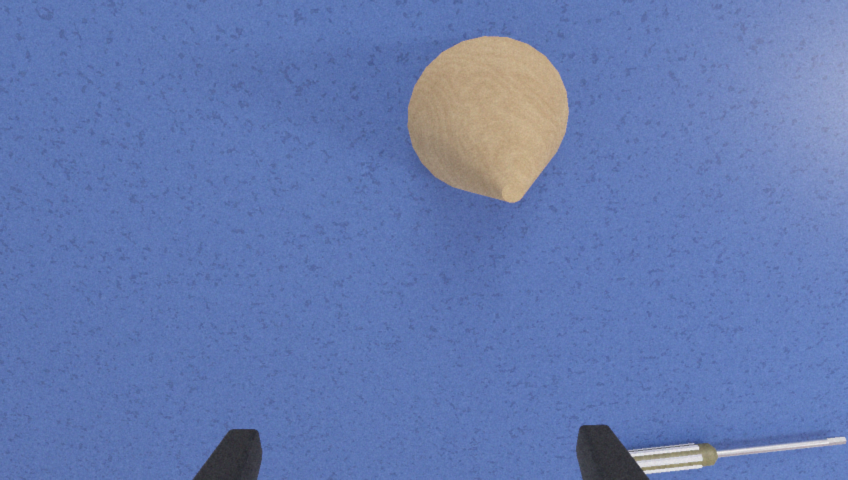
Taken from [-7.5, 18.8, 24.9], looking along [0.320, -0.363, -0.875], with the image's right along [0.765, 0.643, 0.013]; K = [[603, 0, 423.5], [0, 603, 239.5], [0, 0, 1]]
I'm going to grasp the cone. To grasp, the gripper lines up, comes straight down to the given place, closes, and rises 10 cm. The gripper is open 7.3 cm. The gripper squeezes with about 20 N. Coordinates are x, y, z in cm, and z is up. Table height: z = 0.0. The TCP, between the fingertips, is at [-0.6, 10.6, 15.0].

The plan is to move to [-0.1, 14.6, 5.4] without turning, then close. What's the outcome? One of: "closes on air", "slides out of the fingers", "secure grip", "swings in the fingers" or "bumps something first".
secure grip

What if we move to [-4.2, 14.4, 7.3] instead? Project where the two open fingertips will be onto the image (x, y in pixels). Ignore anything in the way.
[280, 118] and [525, 117]
